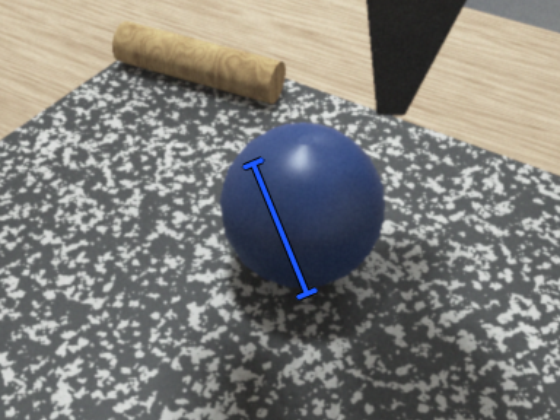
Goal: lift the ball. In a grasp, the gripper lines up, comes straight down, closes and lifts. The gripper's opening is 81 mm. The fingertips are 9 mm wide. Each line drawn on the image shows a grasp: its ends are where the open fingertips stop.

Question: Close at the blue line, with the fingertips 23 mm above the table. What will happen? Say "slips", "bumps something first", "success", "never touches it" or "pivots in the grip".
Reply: success
